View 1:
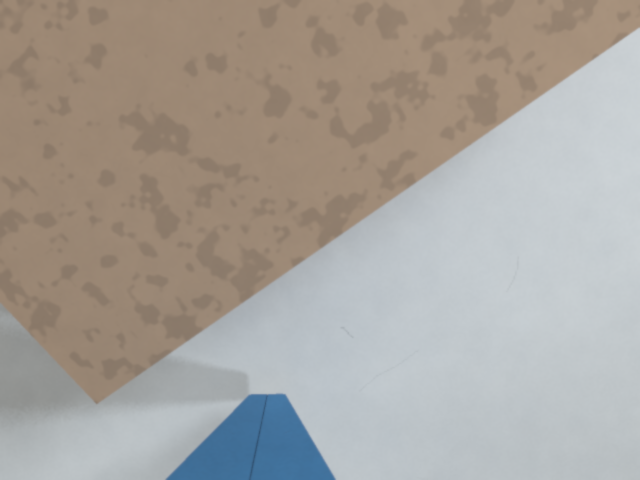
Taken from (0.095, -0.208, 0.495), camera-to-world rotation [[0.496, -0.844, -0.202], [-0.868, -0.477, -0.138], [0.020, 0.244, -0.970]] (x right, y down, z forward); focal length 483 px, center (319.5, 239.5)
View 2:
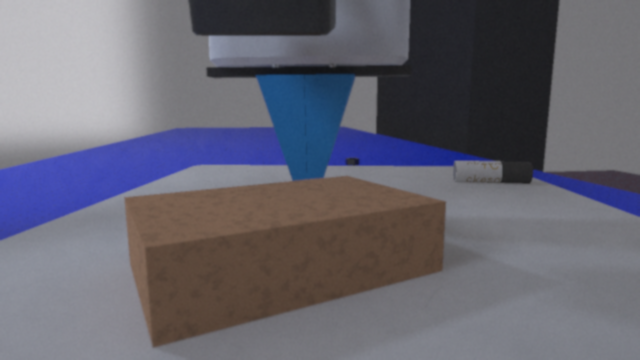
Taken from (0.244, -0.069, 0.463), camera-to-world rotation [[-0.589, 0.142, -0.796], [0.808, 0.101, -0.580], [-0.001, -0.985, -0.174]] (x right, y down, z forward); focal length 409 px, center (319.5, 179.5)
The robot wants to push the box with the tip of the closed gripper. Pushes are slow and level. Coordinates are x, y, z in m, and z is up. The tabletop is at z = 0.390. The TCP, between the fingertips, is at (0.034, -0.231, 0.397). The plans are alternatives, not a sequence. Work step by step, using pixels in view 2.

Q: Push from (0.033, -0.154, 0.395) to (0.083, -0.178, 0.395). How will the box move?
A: Center of mass: (281, 233)
Path: (418, 230) to (334, 246)
The line of the push goes through the center of mass.
That leaves almost no lever to turn it.
Answer: It slides along with almost no turn.

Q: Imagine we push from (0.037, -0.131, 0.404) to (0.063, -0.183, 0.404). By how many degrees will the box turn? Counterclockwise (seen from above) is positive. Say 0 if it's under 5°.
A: Center of mass: (281, 233)
Path: (460, 224) to (346, 219)
Looking along the push, its line passes 0.038 m right of the center of mass.
Pushing on the right turns it counterclockwise.
Answer: 15

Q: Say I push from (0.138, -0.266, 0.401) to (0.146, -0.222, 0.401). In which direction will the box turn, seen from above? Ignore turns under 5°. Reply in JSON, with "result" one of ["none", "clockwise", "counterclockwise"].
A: Center of mass: (281, 233)
Path: (131, 231) to (169, 253)
Looking along the push, its line passes 0.042 m right of the center of mass.
Pushing on the right turns it counterclockwise.
Answer: {"result": "counterclockwise"}

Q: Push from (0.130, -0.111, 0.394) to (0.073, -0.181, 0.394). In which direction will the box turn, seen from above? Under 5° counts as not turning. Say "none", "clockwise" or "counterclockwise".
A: Center of mass: (281, 233)
Path: (429, 331) to (339, 241)
Looking along the push, its line passes 0.033 m right of the center of mass.
Pushing on the right turns it counterclockwise.
Answer: counterclockwise

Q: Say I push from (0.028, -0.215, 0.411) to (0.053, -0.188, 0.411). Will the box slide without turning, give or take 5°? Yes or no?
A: Center of mass: (281, 233)
Path: (333, 189) to (348, 202)
Looking along the push, its line passes 0.041 m left of the center of mass.
Pushing on the left turns it clockwise.
Answer: No
